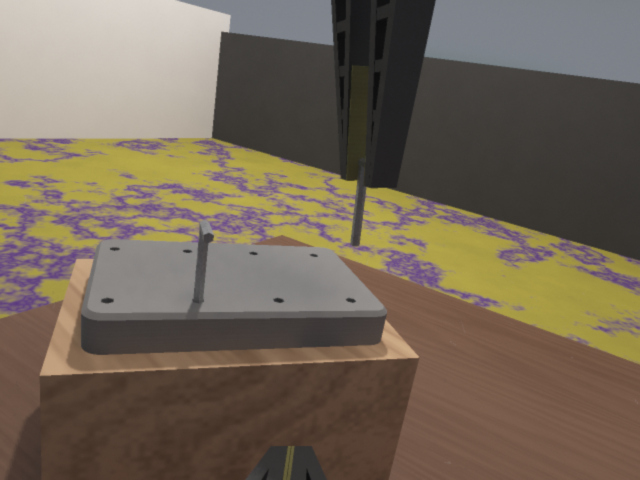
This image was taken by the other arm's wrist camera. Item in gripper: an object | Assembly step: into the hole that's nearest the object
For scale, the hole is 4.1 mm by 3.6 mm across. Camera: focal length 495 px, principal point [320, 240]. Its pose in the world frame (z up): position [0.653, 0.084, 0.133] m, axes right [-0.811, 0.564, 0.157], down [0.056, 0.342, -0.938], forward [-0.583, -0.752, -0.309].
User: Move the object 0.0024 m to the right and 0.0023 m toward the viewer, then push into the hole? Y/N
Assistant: No. Tilt the object's back end 4 deg to the right, pivoting on its leading end. Roll it 3 deg clockwise, as seen from its back end. Then make that move, and push it straight in.
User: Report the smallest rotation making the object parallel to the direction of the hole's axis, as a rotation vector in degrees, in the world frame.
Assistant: [-2, -4, 0]
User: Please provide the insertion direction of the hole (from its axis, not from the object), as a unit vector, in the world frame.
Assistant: [0.00, 0.00, -1.00]
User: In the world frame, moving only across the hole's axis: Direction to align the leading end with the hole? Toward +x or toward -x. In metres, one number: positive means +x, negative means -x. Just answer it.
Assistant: -0.0003
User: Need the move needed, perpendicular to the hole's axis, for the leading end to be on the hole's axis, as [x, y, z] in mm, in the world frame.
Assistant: [-0.3, 3.3, 0.0]
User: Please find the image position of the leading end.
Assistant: [354, 245]
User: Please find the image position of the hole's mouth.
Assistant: [350, 300]
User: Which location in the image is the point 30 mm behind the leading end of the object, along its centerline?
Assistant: [364, 164]
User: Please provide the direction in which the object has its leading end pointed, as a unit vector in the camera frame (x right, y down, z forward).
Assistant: [-0.08, 0.94, 0.33]
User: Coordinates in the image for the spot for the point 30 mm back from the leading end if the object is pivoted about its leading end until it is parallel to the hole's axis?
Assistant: [370, 164]
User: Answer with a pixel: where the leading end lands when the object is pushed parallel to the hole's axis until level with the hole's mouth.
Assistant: [345, 296]
